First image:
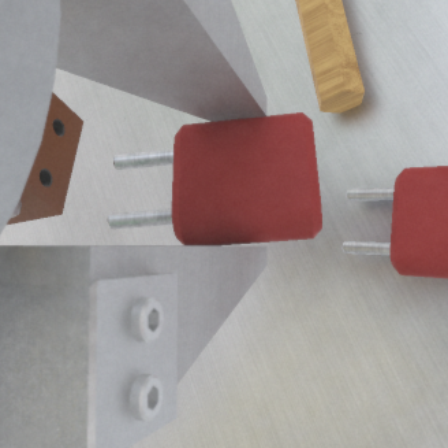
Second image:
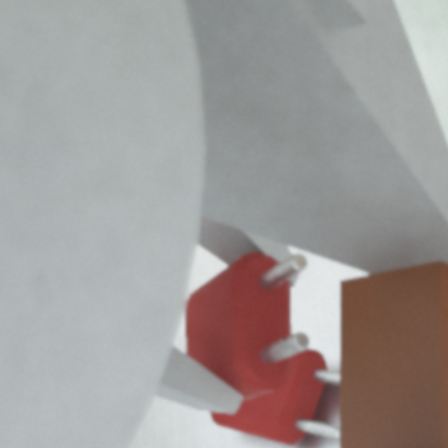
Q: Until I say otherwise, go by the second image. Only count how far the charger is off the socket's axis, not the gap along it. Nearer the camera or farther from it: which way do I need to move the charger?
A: Nearer the camera.

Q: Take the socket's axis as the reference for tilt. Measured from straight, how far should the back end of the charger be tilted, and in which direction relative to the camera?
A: 15°, toward the camera

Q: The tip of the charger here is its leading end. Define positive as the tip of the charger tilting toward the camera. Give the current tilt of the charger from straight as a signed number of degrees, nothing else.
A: 15

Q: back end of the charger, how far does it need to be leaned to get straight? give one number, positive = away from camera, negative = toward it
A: -15°

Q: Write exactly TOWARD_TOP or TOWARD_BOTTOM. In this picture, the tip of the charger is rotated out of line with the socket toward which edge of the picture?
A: TOWARD_TOP

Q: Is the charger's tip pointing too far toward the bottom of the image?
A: No

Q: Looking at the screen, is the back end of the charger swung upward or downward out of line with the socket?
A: downward

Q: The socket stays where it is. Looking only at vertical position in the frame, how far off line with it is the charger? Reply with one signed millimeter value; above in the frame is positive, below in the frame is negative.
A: +17.8 mm
